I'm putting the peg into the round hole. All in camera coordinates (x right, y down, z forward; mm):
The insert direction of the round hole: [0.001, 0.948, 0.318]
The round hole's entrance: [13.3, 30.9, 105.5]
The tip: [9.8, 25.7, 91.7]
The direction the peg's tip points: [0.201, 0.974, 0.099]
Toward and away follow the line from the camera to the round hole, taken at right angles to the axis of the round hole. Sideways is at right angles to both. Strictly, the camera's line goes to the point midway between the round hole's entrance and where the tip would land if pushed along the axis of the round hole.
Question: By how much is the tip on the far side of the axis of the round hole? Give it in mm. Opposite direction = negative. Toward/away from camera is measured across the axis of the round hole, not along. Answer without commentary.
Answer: -11.8

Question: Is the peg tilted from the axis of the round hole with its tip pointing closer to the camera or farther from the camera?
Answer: Closer

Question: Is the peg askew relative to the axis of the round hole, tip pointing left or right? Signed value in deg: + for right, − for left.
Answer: 13.2

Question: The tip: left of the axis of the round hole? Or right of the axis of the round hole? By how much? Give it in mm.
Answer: 1.9 mm left
